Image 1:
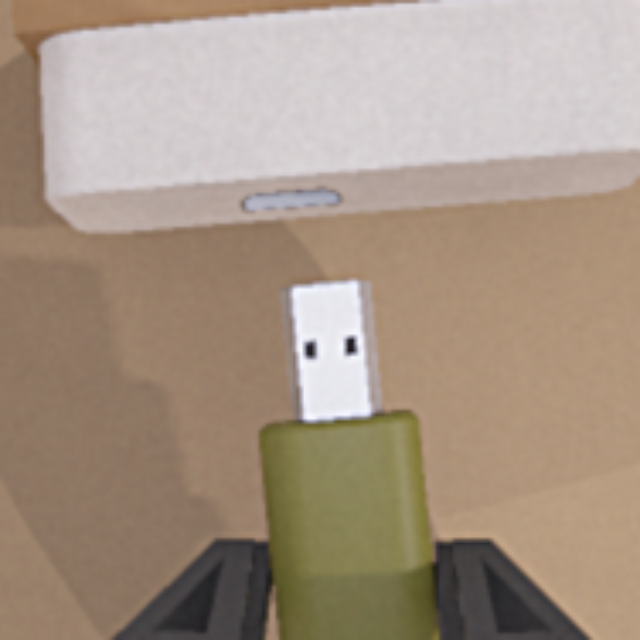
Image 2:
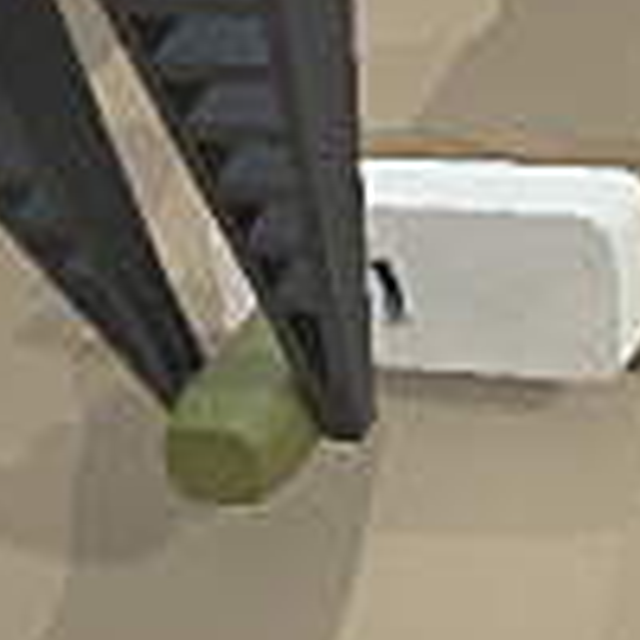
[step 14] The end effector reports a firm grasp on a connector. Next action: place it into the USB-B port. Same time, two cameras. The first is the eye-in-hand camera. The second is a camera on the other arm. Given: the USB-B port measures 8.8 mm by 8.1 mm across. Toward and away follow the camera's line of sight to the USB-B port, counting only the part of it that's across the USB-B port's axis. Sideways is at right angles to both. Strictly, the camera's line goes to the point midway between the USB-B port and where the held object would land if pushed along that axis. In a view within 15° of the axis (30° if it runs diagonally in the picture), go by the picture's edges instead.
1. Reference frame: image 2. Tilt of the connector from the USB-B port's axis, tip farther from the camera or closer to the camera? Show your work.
Tip at (353, 288)
30 mm back along its center line: (250, 419)
If it were straight, that would be at (243, 399)
The difference has a component of 9.3 px farther from the camera
At about 7.02 px/mm, that's 9.3 / 7.02 = 1.3 mm
Its back end leans asin(1.3 / 30) = 2° that way, so its tip points closer to the camera
Answer: closer
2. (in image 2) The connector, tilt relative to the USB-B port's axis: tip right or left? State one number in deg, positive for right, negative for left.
-4
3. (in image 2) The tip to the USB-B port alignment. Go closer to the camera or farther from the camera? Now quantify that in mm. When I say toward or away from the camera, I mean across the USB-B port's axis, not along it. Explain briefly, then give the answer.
Image 2: tip at (353, 288), USB-B port at (367, 290)
Image 1: tip at (325, 284), USB-B port at (290, 199)
Let g be the gap along the axis, d the offset away from image 2's camera, and s the offset to the right in image 2
s ≈ -1.4 mm
In image 2 it looks 1.1 mm out along the axis: 0.57 g + 0.82 d = 1.1
In image 1 it looks 7.9 mm out along the axis: 0.98 g + 0.12 d + 0.13 s = 7.9
Solving: g = 8.8 mm, d = -4.8 mm
Answer: farther, 4.8 mm
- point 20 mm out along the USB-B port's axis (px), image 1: (307, 413)
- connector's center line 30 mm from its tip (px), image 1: (357, 615)
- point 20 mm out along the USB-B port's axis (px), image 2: (299, 359)
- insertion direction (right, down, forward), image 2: [0.35, -0.48, 0.81]
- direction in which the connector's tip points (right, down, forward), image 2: [0.33, -0.55, 0.77]
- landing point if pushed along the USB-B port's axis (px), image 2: (382, 259)
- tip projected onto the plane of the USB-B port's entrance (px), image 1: (317, 188)
